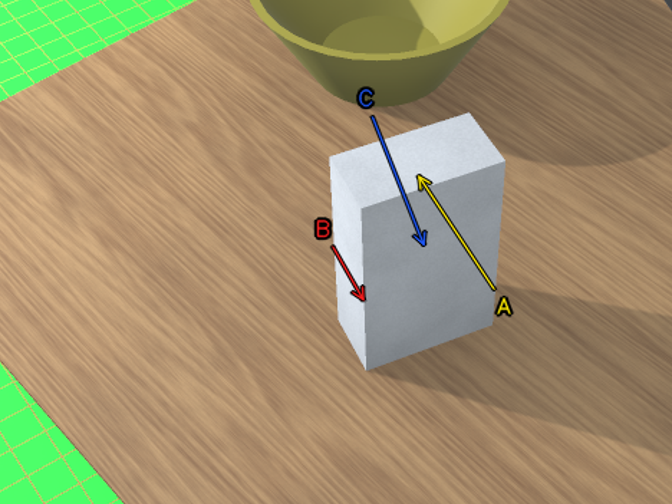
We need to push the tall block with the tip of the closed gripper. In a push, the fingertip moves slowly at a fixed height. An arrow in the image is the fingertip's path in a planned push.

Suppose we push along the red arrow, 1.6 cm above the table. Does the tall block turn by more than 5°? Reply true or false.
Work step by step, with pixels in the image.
The push goes from [332, 246] to [363, 299].
In the image, it goes mostly down.
The center of mass is at [416, 246]. Projected to the push's height, it's at [415, 289].
The push's line passes left of the center of mass.
Pushing down, left of the center of mass, turns it counterclockwise.
Answer: true
